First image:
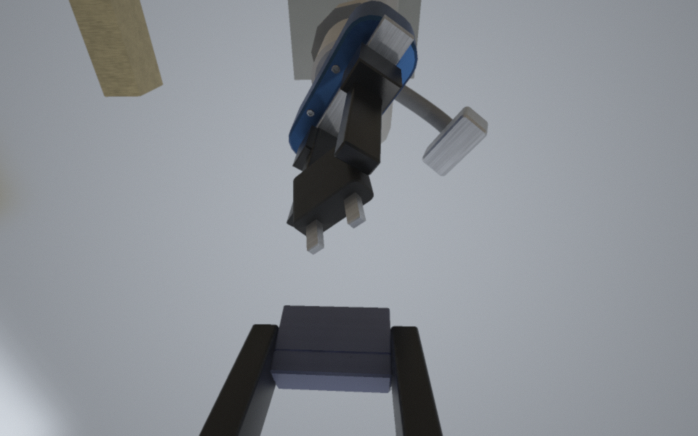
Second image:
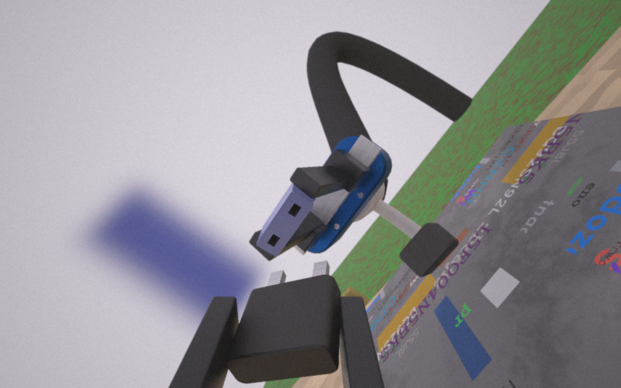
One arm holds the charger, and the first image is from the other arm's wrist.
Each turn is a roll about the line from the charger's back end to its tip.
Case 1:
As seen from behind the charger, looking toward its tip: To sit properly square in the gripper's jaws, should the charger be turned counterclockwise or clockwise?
clockwise
